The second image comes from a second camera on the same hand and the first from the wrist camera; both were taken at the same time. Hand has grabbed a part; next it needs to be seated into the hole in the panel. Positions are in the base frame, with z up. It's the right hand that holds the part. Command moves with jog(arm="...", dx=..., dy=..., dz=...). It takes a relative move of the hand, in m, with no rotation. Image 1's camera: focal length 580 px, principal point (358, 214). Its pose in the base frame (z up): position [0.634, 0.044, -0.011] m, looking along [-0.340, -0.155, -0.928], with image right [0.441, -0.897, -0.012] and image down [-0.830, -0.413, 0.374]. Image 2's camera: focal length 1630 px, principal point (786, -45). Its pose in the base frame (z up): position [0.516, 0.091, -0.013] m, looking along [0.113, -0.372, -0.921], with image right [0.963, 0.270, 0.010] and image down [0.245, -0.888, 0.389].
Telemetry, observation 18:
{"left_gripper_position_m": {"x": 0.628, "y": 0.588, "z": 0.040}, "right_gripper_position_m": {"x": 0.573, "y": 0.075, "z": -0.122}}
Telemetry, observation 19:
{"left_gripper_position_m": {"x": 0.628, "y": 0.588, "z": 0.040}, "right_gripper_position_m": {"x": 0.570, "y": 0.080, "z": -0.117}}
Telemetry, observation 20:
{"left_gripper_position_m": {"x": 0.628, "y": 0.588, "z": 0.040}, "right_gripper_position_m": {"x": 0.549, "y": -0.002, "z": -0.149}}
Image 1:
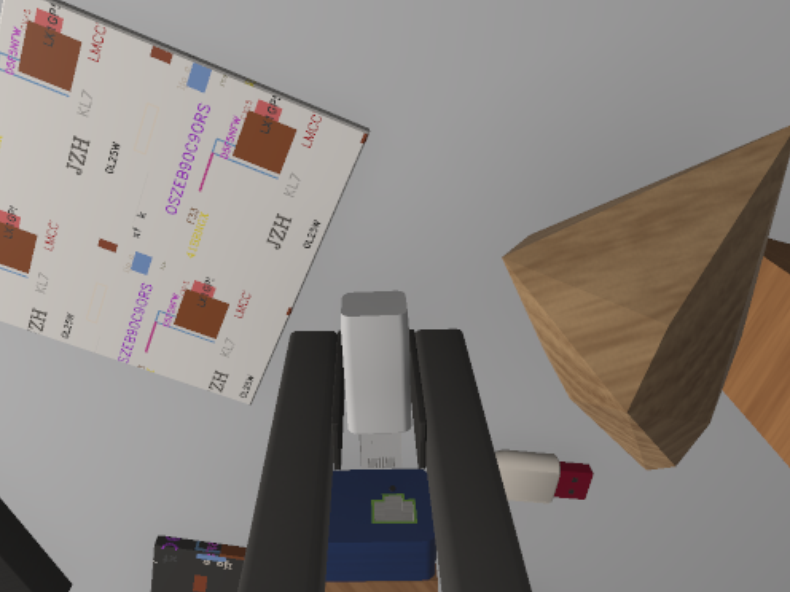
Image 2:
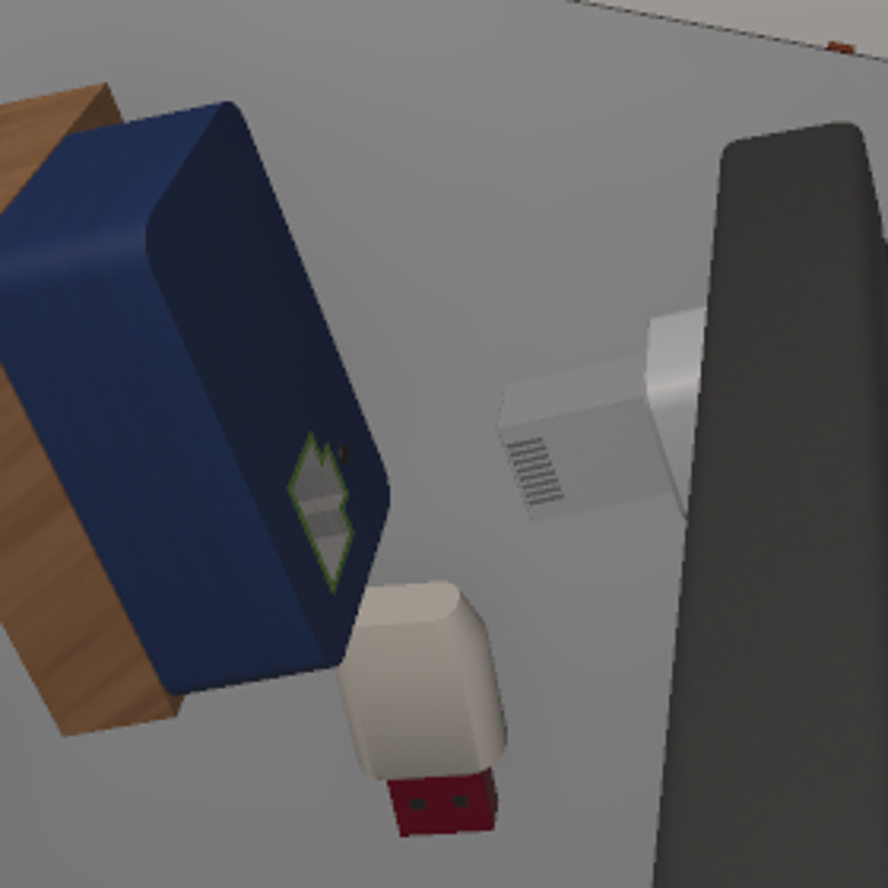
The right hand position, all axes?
{"x": 0.549, "y": -0.002, "z": -0.149}
